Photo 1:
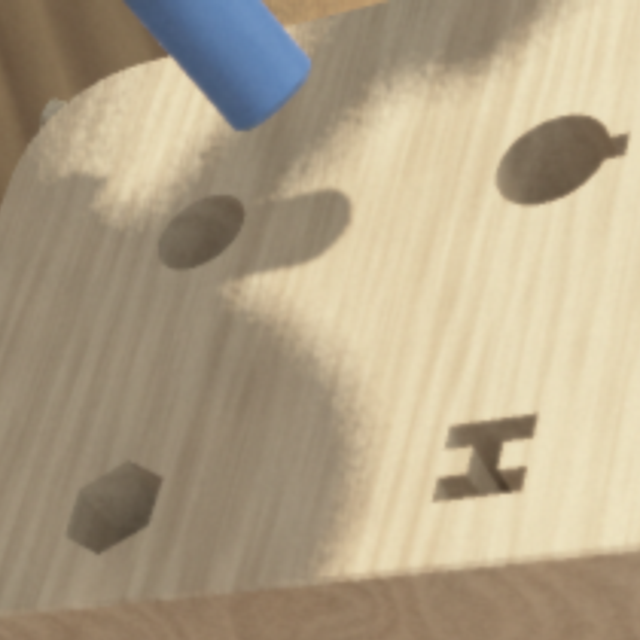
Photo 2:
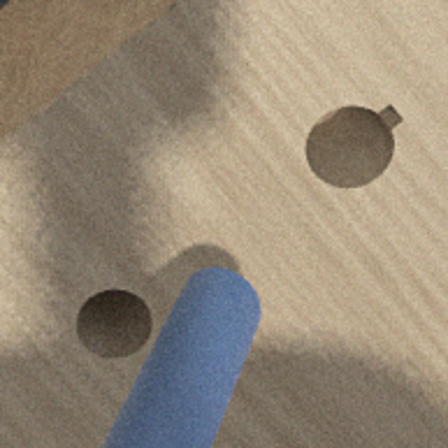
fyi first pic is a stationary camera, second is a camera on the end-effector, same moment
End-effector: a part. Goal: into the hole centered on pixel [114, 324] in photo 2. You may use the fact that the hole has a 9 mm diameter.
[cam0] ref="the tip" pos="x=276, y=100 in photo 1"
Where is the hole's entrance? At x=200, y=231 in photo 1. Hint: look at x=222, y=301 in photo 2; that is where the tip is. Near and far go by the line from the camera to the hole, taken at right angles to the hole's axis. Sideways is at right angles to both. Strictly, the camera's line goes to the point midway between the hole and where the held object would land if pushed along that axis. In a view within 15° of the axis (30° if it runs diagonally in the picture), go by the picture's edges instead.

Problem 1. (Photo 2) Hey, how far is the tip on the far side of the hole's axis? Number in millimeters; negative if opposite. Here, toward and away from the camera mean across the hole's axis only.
-6.3
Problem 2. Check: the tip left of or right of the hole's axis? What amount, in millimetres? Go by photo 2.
Right, 12.3 mm
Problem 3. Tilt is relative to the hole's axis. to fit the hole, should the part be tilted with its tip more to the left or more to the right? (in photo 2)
left
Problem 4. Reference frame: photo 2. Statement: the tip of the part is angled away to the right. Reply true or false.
true
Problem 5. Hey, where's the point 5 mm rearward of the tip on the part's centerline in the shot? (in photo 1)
x=237, y=54
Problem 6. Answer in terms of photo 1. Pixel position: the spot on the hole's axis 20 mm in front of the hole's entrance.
x=89, y=71
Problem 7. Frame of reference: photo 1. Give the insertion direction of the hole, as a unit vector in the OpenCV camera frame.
[0.48, 0.53, 0.70]
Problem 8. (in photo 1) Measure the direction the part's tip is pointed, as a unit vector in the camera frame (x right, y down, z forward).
[0.66, 0.66, 0.36]
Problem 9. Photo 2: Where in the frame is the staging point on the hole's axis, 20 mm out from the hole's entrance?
x=136, y=428
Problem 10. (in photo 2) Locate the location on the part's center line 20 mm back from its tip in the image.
x=174, y=408
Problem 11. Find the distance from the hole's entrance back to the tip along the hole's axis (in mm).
11.7 mm
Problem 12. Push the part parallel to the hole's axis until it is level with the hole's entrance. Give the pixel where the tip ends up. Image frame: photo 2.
x=202, y=249
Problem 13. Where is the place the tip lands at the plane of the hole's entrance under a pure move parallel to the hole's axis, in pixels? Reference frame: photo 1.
x=336, y=196
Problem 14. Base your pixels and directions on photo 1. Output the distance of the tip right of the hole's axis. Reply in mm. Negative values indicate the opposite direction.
11.7
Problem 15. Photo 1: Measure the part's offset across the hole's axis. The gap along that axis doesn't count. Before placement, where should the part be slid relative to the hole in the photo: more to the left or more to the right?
It should be slid more to the left.
